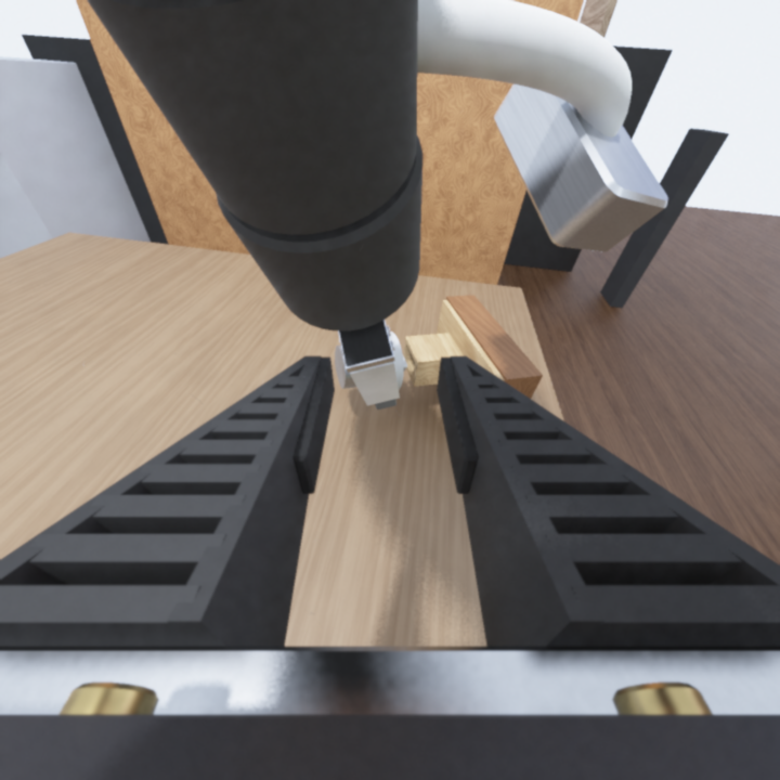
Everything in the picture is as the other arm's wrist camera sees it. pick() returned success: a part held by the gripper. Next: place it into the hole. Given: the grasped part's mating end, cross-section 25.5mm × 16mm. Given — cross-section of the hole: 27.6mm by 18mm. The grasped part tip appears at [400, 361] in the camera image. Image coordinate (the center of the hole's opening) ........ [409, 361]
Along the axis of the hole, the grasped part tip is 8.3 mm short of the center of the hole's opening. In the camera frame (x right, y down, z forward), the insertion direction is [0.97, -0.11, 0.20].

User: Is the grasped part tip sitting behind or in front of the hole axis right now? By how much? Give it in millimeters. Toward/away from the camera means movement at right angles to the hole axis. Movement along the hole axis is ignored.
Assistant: Hard to tell from this view: probably between 9.0 mm in front and 5.0 mm behind. A closer look or another angle would help.
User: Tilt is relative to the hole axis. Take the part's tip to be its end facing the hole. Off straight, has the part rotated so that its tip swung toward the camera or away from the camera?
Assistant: Away from the camera
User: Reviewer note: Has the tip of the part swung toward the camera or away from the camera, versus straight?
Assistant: The tip has swung 8.6° away from the camera.
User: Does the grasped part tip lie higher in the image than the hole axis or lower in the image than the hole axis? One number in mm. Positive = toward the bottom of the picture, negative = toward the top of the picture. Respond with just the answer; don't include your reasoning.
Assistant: -0.8
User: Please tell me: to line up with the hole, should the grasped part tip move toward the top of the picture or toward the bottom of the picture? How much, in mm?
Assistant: down, 0.8 mm
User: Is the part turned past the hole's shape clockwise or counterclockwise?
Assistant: clockwise
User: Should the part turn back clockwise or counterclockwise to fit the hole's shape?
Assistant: counterclockwise
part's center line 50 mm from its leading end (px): [342, 366]
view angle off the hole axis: 73.9°
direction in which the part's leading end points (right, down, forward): [0.93, -0.12, 0.34]
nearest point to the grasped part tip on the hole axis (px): [400, 362]
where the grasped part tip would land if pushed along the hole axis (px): [410, 360]
